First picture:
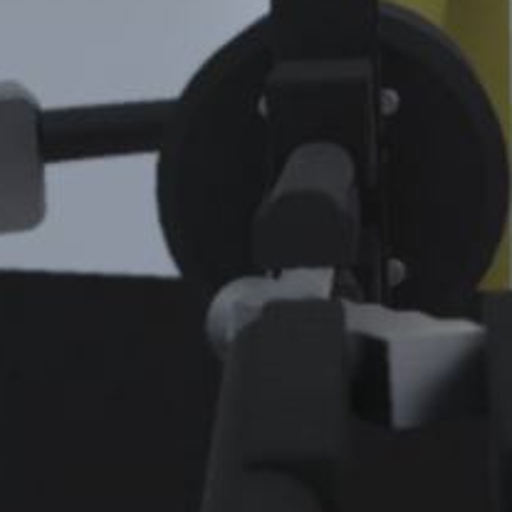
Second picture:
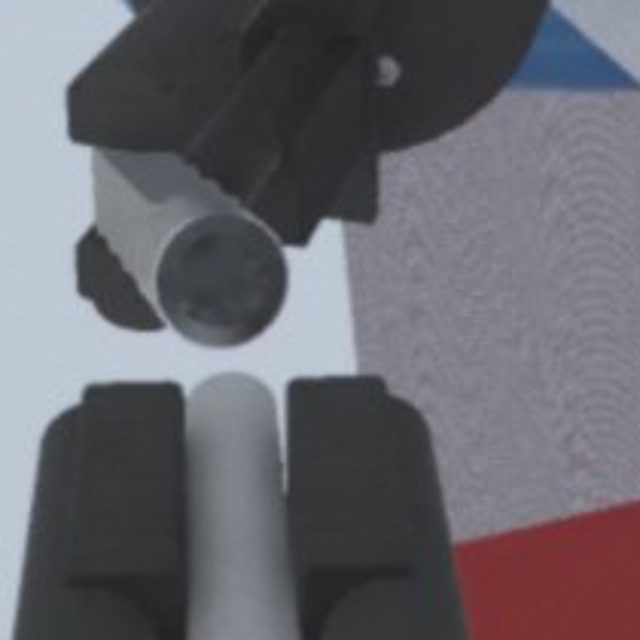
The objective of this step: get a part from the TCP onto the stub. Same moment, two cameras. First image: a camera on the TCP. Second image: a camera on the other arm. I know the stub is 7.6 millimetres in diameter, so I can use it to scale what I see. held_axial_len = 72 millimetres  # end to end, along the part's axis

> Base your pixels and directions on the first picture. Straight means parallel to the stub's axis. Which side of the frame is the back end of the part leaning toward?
Right
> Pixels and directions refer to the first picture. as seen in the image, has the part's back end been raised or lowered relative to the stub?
it's been raised.
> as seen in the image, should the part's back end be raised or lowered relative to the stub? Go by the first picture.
it should be lowered.
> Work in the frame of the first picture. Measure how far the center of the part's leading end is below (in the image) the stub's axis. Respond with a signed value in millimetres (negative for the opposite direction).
0
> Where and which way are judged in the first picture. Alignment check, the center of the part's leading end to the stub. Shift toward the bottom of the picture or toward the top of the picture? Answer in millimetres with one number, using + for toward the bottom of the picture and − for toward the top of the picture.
0
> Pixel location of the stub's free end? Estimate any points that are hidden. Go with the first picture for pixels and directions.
(299, 303)
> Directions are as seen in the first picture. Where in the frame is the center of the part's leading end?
(250, 323)
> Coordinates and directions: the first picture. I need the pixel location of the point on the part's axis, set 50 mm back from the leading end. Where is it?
(366, 356)
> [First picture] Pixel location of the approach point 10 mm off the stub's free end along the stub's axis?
(294, 321)
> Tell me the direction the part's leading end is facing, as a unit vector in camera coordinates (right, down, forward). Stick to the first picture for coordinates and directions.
[-0.34, 0.19, 0.92]
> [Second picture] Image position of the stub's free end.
(230, 411)
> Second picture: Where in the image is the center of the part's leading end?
(221, 280)
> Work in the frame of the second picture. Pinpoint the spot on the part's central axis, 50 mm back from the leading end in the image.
(145, 204)
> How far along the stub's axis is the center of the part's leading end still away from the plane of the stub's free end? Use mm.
11 mm
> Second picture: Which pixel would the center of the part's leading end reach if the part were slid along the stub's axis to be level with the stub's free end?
(225, 350)
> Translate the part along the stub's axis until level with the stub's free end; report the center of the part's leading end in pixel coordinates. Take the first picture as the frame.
(258, 303)
